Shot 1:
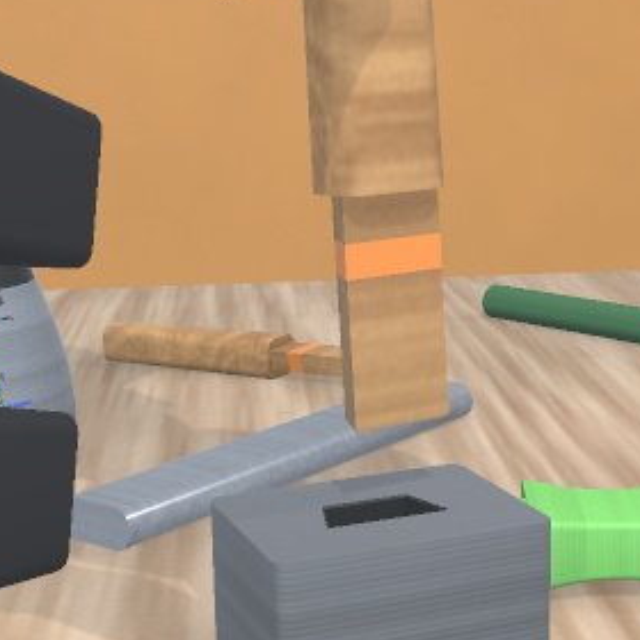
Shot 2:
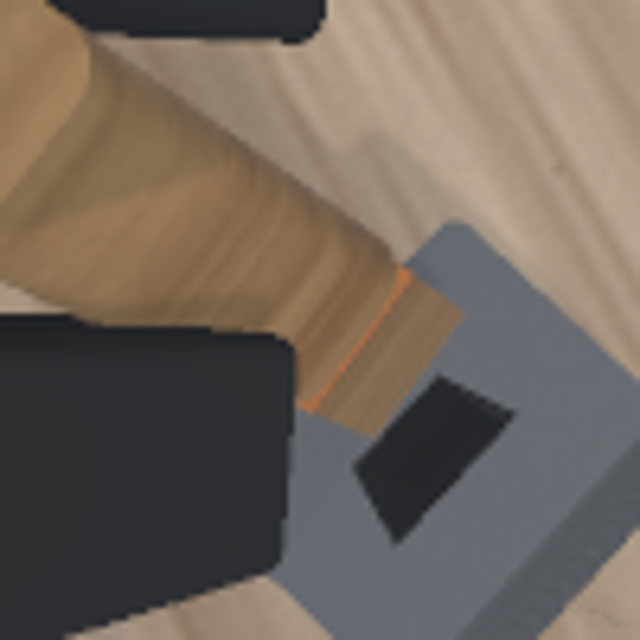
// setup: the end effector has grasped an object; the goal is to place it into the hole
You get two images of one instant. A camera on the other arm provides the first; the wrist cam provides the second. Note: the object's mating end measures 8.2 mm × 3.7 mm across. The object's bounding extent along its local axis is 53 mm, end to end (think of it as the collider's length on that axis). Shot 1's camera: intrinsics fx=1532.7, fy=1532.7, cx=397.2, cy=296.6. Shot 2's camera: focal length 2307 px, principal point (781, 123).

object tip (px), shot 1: (391, 420)
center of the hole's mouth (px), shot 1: (376, 509)
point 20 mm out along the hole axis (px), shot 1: (371, 244)
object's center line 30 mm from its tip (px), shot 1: (368, 23)
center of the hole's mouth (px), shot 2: (425, 450)
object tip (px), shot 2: (395, 357)
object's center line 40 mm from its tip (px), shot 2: (114, 196)
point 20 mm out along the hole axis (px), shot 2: (340, 405)
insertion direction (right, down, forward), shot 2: [0.05, 0.24, 0.97]
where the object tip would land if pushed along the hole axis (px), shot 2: (416, 372)
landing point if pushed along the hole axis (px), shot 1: (392, 491)
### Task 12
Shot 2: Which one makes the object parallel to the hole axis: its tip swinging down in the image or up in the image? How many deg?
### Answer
0 deg
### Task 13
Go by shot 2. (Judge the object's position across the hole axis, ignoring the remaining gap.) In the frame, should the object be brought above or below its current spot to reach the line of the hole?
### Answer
Below
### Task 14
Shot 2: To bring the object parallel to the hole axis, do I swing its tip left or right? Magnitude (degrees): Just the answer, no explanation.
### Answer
left, 3 deg
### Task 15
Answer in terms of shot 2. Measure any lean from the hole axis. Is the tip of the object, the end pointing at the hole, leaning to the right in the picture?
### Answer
Yes
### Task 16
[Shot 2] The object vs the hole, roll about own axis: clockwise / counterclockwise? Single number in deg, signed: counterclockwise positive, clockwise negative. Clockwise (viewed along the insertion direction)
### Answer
7
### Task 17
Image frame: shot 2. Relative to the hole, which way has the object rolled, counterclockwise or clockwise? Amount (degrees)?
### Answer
counterclockwise, 7 deg
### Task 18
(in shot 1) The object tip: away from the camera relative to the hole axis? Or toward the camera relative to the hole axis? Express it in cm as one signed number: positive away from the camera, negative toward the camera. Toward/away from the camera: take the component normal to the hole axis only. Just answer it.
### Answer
0.42
